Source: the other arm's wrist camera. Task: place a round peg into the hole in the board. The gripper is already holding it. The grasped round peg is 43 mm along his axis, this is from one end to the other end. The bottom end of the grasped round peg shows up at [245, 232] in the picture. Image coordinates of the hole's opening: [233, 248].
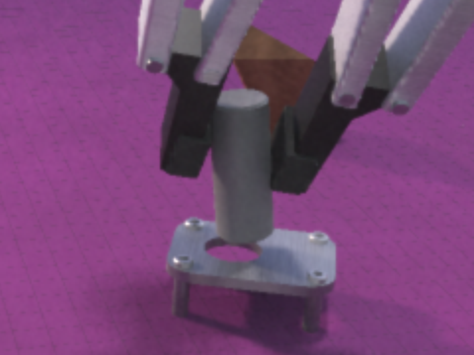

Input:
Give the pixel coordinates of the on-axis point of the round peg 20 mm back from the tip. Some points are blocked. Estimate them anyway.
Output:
[242, 171]
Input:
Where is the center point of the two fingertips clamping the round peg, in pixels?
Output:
[233, 159]
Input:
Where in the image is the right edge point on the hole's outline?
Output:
[262, 251]
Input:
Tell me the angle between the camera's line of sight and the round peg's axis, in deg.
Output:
64.0°
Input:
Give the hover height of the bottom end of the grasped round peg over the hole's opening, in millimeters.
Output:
5.7 mm
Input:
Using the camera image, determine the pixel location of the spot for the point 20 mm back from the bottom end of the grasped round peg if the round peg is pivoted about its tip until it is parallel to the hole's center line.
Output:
[251, 171]
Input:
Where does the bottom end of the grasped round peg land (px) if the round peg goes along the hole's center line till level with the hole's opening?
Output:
[243, 249]
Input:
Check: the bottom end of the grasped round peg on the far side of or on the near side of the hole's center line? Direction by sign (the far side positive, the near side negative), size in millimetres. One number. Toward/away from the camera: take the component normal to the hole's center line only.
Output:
+0.5
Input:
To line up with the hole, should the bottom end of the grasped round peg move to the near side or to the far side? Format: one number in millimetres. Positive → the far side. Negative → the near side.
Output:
-0.5
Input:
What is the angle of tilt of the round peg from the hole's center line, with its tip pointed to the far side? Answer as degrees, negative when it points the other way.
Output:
+1.8
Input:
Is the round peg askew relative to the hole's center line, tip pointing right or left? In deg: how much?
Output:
right, 7.9°
